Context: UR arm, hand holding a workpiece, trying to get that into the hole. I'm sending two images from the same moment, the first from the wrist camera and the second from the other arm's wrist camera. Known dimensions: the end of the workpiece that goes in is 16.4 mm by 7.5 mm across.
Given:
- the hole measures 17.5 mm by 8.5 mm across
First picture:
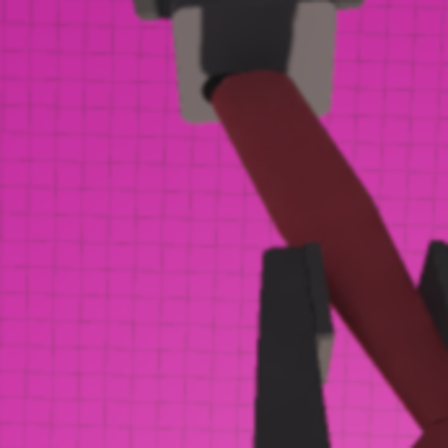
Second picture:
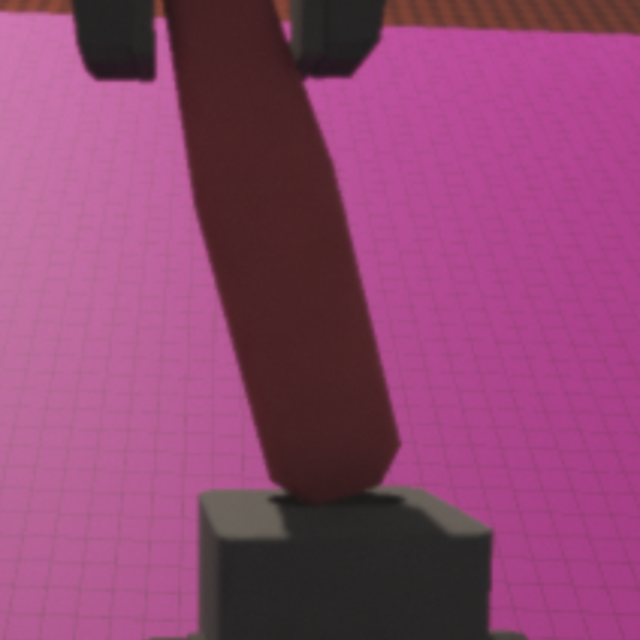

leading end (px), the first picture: x=245, y=82
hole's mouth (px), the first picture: x=245, y=89
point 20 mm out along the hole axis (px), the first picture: x=252, y=164
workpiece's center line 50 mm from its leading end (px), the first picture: x=360, y=273
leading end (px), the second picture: x=342, y=491
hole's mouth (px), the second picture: x=336, y=499
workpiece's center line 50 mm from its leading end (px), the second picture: x=234, y=73
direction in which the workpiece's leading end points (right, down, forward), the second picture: [0.28, 0.93, 0.23]
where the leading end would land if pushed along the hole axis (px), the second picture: x=342, y=504
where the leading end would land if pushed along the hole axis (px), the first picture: x=245, y=77
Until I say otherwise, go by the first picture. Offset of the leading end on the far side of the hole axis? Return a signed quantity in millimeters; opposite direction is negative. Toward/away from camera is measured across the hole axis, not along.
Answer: -3.1
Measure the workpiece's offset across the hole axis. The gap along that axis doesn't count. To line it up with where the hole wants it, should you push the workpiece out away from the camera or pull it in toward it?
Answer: Push out
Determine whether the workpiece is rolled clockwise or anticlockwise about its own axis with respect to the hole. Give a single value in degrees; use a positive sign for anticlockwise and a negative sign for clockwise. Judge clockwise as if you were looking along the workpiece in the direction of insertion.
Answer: -3
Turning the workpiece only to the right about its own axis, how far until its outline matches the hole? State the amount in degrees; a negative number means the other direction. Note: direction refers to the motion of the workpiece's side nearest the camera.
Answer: -3
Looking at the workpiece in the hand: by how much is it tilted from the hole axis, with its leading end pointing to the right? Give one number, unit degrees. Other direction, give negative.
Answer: -16
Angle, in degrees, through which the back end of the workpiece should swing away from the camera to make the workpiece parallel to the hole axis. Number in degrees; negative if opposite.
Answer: 4
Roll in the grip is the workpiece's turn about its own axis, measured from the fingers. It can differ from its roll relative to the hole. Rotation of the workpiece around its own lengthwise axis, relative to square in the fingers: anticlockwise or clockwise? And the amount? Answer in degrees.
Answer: anticlockwise, 1°
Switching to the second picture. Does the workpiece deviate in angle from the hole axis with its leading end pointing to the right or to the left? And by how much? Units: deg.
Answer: right, 15°
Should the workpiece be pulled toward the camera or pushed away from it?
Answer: pushed
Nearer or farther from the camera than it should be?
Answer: nearer
